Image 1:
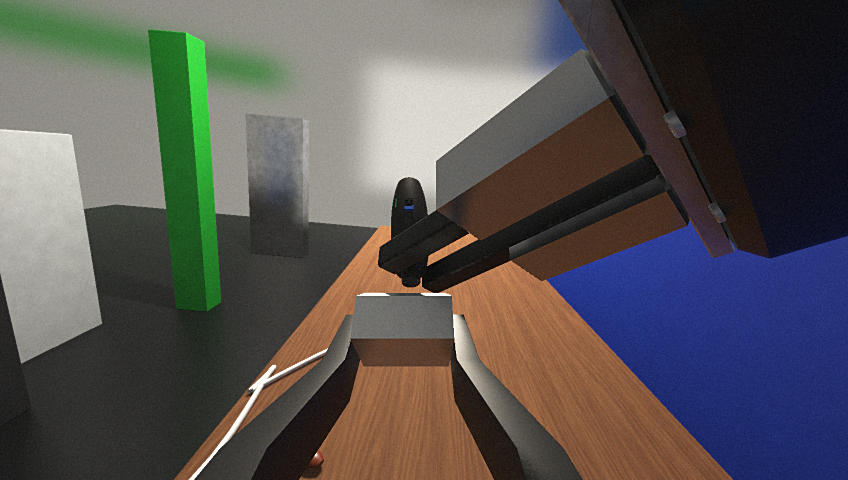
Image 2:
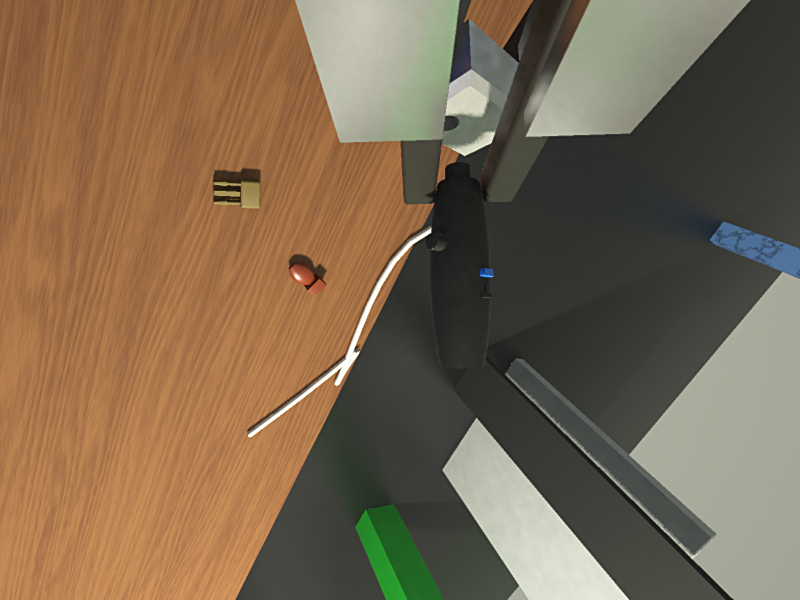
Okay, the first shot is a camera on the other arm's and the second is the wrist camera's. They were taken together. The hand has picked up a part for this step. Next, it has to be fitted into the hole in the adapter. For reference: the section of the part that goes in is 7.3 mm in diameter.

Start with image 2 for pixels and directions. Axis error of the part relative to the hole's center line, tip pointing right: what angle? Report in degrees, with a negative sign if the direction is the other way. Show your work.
Tip at (457, 167)
50 mm back along its center line: (461, 343)
If it were straight, that would be at (465, 343)
The difference has a component of 3.4 px left
At about 3.75 px/mm, that's 3.4 / 3.75 = 0.9 mm
Its tail end leans asin(0.9 / 50) = 1° that way, so its tip points right
So: +1
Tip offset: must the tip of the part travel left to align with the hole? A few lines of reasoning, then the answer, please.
Tip at (457, 167), hole at (445, 123)
Gap along the axis ≈ 12.0 mm
Pushed straight in, it lands at (456, 128)
Its miss has a component of 10.3 px right
Scale that way ≈ 3.52 px/mm
Offset = 10.3 / 3.52 = 2.9 mm
So: Yes
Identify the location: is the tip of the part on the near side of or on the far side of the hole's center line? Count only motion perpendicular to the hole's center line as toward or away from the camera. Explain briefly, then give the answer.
Image 2: tip at (457, 167), hole at (445, 123)
Image 1: tip at (411, 282), hole at (421, 312)
Let g be the gap along the axis, d the offset away from image 2's camera, and s the offset to the right in image 2
s ≈ 2.9 mm
In image 2 it looks 11.7 mm out along the axis: 0.85 g + 0.53 d - 0.01 s = 11.7
In image 1 it looks 11.1 mm out along the axis: 0.91 g - 0.27 d + 0.32 s = 11.1
Solving: g = 12.0 mm, d = 2.8 mm
So: Far side
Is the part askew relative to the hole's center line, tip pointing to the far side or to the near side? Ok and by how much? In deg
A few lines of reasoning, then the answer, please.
If it were straight, the part would be seen about 63° from end-on
It's seen about 67° from end-on
Its tail end leans 67 - 63 = 4° to the far side, so its tip points to the near side
So: Near side, 4 degrees
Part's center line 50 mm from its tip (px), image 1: (409, 195)
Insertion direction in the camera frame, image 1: [0.00, 0.80, -0.61]
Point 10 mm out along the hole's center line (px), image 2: (446, 156)
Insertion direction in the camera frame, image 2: [-0.02, -0.99, 0.16]
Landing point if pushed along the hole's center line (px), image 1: (410, 312)
